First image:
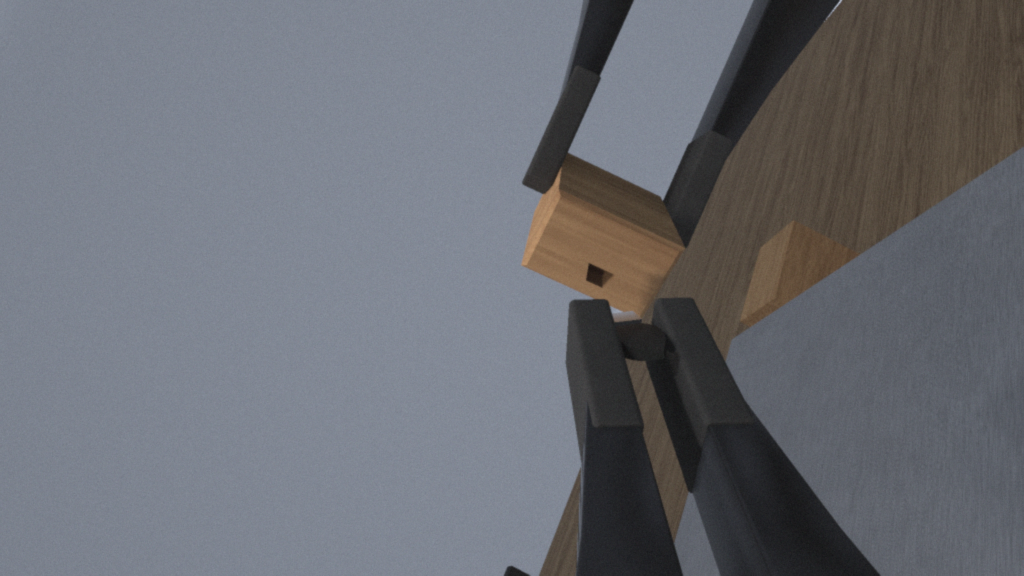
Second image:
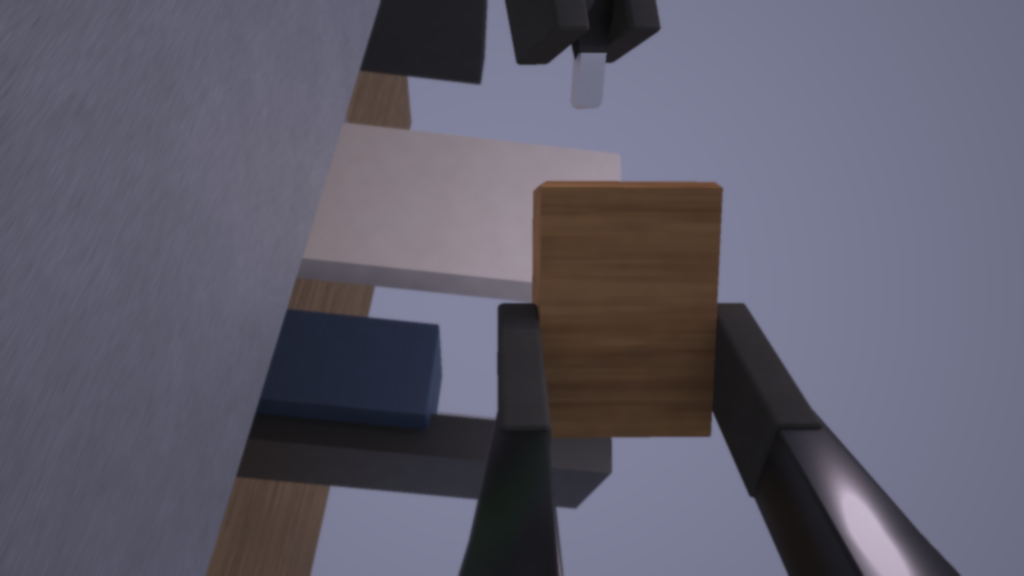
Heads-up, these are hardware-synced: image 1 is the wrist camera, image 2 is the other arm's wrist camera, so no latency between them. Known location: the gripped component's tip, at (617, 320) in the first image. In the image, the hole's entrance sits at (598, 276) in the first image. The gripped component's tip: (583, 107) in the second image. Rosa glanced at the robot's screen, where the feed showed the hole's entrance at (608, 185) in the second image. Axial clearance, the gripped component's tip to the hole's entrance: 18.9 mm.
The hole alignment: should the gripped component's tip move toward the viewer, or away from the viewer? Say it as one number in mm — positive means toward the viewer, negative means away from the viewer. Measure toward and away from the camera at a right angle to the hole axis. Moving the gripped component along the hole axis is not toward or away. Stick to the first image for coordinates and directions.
5
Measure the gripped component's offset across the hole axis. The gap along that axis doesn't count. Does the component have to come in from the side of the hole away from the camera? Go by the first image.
Yes
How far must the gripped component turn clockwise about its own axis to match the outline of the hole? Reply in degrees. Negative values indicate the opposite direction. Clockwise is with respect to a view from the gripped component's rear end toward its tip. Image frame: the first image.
32
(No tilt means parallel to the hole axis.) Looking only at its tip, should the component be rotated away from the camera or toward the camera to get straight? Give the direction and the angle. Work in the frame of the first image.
Toward the camera, 15°
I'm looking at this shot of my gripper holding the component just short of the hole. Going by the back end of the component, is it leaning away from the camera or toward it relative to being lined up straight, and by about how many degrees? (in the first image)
Toward the camera, 15°
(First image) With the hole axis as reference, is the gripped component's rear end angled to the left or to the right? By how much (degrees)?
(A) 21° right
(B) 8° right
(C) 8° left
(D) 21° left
B
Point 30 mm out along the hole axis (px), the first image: (601, 323)
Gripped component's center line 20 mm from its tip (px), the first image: (633, 336)
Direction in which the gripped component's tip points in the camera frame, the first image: [0.00, -0.13, 0.99]
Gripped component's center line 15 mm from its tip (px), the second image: (588, 42)
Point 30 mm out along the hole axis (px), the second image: (611, 59)
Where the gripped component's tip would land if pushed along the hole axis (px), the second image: (582, 185)
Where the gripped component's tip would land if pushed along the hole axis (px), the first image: (614, 291)
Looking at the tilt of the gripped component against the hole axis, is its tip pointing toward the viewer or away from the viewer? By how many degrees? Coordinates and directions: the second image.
17° away
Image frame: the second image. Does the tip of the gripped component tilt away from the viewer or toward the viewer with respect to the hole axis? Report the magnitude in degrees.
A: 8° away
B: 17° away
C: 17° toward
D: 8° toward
B
